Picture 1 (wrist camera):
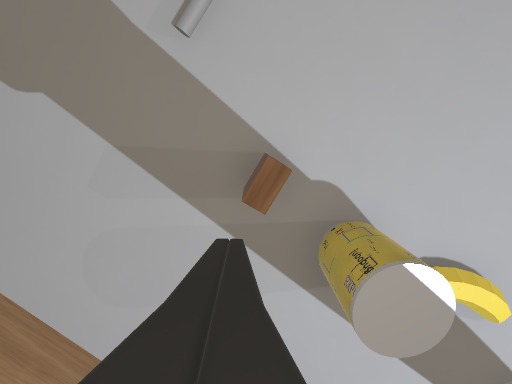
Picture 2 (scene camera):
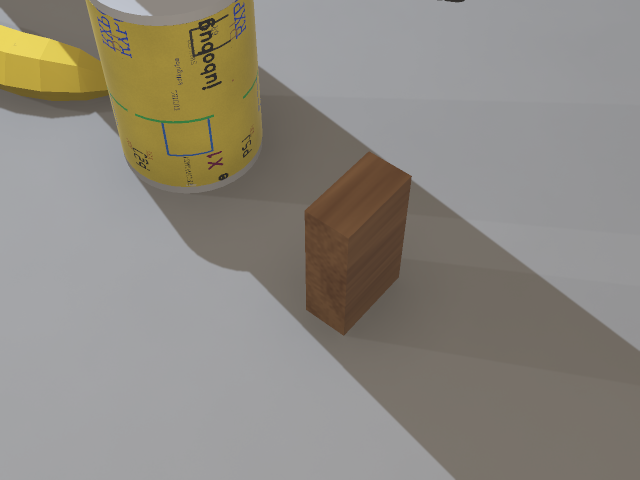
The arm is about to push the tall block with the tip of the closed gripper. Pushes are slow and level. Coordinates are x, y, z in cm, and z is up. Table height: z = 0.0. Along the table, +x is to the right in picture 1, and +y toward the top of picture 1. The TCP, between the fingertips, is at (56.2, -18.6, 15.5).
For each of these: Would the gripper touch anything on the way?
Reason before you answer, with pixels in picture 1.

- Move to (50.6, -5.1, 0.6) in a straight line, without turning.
Path of the gripper's tip: (229, 253) to (179, 57)
Height above the table: 15.5 cm to 0.6 cm
Nothing is in the way.
Answer: No
